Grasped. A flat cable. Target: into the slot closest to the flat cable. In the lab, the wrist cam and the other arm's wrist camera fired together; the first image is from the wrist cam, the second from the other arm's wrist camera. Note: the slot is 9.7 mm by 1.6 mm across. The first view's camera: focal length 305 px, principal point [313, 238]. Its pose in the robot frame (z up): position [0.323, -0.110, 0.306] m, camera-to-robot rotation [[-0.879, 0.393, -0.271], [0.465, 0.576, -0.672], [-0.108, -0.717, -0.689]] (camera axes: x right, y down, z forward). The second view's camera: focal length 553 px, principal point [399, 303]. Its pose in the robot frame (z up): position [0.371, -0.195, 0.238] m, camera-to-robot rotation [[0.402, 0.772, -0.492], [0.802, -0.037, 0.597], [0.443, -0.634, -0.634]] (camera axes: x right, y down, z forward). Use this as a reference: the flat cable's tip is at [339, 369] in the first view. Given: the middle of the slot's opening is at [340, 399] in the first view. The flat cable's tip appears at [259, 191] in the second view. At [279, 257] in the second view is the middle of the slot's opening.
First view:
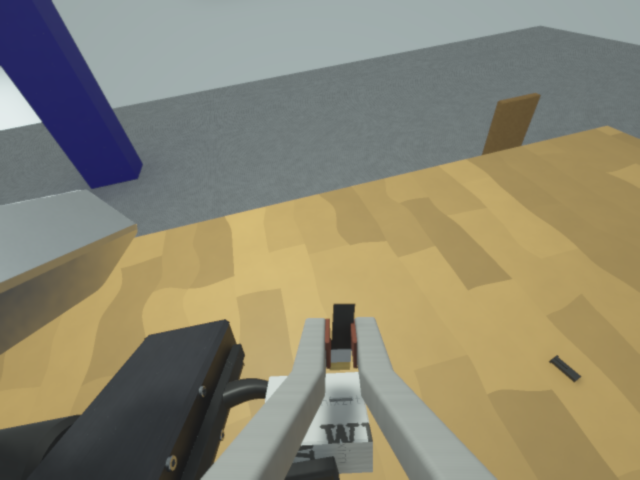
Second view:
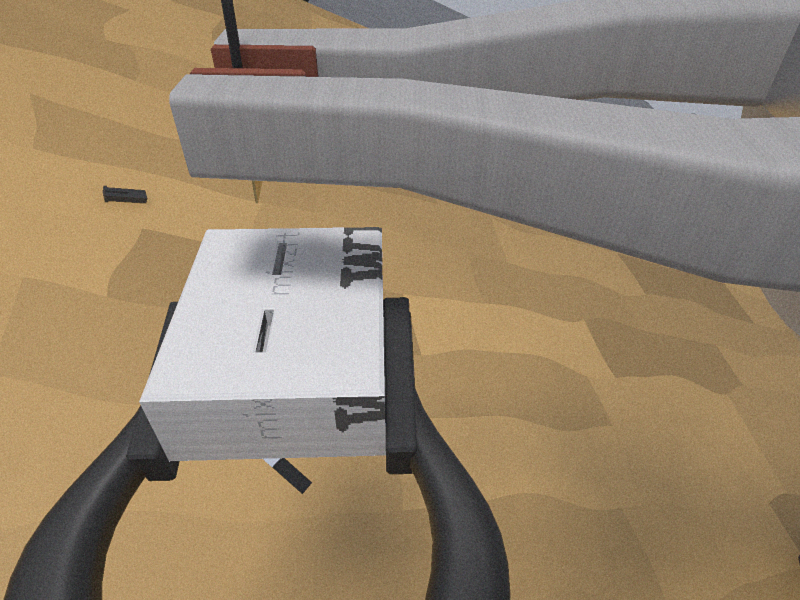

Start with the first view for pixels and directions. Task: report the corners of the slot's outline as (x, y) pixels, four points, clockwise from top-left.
[329, 398], [352, 397], [352, 400], [329, 401]
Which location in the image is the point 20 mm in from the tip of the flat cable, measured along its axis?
[342, 327]
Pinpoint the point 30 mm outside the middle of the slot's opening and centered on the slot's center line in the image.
[338, 338]
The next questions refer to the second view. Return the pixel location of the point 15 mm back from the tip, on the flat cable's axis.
[243, 100]
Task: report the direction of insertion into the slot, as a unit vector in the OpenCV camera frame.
[0.00, 0.74, 0.67]
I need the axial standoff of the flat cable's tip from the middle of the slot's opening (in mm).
13.7
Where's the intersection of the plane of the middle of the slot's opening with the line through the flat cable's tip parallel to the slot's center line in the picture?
[271, 256]
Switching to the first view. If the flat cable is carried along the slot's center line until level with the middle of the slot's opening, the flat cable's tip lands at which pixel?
[340, 396]
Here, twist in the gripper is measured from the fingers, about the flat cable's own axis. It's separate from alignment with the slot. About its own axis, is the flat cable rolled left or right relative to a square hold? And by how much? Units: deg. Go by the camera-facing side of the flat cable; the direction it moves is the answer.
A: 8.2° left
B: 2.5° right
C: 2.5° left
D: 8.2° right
D
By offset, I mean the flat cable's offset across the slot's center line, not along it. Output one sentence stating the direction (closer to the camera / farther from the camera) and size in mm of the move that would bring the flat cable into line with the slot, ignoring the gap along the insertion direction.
Move it 1.5 mm closer to the camera.
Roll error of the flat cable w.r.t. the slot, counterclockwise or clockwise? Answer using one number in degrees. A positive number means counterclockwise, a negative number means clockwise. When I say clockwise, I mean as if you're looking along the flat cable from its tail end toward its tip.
4.5
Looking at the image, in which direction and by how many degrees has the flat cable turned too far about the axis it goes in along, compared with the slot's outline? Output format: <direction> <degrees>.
counterclockwise 4.5
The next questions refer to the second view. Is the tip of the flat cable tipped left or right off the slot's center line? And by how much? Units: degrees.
1.1° left
